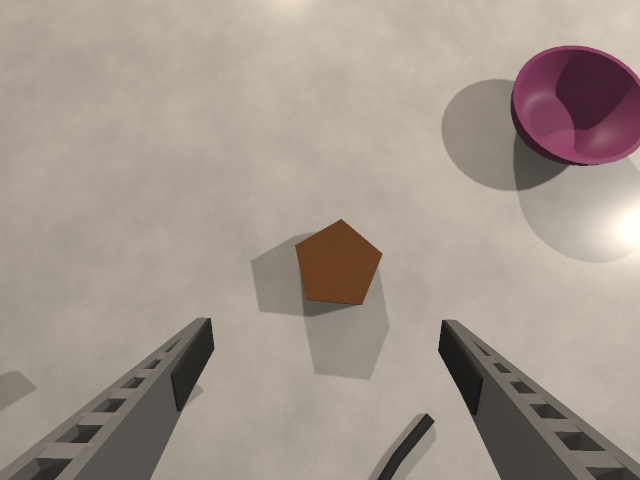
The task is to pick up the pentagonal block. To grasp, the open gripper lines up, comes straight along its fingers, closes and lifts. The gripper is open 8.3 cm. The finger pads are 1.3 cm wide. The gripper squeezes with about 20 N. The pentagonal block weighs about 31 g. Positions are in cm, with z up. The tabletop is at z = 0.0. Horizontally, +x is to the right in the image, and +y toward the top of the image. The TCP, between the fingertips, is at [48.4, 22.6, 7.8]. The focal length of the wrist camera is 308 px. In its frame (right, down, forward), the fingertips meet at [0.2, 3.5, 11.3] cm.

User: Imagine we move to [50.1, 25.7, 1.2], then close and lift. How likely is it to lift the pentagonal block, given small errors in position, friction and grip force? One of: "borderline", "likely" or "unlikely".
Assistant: likely
